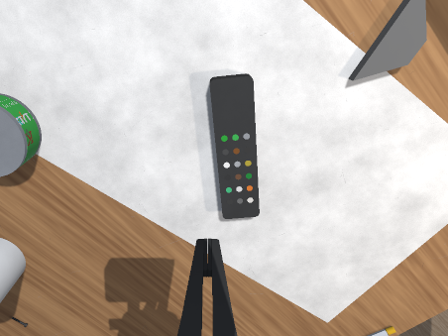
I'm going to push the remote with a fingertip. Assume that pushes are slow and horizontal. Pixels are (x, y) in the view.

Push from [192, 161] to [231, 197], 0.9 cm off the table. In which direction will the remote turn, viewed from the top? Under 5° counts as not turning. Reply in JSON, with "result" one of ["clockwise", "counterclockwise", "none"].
{"result": "counterclockwise"}
